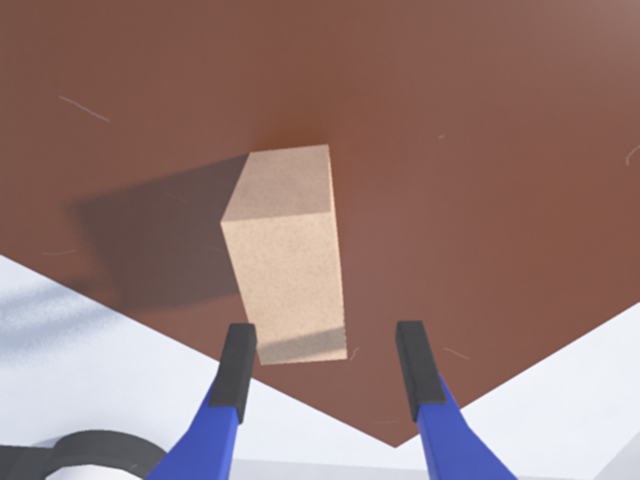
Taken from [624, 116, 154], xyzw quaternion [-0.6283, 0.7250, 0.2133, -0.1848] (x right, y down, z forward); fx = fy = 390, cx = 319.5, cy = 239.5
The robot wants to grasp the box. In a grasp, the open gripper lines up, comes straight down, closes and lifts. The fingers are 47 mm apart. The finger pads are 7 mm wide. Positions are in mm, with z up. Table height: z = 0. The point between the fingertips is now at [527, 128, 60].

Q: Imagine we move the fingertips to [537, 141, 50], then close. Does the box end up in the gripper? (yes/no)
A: yes
